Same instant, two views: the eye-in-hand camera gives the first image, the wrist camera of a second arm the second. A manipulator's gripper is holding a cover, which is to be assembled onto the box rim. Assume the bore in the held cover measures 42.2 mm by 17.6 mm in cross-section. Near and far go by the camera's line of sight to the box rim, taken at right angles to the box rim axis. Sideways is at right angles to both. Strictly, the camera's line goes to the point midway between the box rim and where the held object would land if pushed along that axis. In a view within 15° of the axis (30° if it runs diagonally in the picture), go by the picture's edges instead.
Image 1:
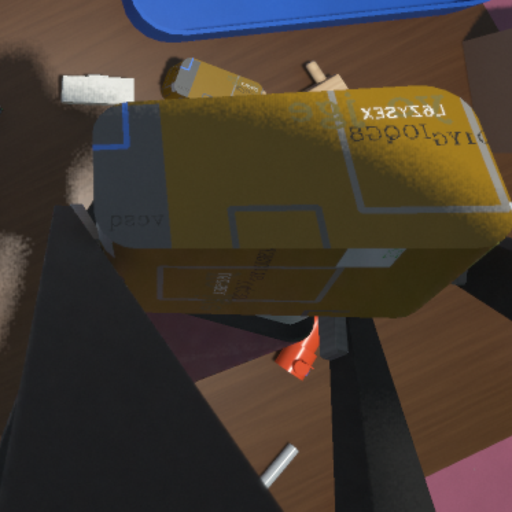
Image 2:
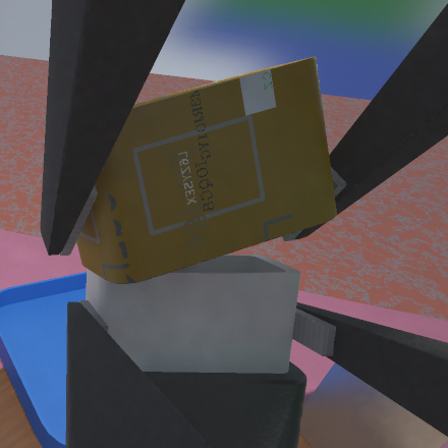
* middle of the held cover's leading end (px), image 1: (251, 247)
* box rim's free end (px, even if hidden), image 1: (238, 226)
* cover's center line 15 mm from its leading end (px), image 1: (264, 211)
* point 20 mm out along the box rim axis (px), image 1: (289, 181)
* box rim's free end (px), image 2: (186, 262)
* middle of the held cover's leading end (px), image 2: (201, 240)
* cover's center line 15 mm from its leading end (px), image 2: (188, 167)
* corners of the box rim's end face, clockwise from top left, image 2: (85, 253), (261, 254), (306, 273), (100, 272)
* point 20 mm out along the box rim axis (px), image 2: (194, 169)
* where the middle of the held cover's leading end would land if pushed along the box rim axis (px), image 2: (199, 270)
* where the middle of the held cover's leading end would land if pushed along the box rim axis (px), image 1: (236, 259)
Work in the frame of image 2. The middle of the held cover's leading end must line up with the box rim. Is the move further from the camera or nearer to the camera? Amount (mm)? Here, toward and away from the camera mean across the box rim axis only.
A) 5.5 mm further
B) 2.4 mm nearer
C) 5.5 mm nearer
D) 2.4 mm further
A
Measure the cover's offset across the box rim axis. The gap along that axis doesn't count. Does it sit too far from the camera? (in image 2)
No.
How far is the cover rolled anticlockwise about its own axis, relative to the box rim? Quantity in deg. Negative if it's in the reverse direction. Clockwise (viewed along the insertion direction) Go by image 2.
11
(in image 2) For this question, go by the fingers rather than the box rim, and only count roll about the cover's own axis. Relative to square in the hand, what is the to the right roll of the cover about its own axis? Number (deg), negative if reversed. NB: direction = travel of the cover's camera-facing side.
-5
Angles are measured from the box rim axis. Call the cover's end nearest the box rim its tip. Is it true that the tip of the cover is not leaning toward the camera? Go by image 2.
Yes
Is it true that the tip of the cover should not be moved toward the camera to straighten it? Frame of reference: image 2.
No
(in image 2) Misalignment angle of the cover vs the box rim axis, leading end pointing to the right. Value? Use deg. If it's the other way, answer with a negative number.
14
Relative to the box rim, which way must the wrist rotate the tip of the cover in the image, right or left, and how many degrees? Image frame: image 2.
Left, 14 degrees
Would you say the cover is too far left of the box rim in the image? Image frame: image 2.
No
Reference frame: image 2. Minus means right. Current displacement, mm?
-2.5 mm
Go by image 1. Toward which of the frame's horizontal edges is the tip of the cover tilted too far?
Toward the bottom edge
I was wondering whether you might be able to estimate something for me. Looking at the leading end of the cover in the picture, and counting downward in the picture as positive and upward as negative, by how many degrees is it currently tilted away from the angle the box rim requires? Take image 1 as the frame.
+3°
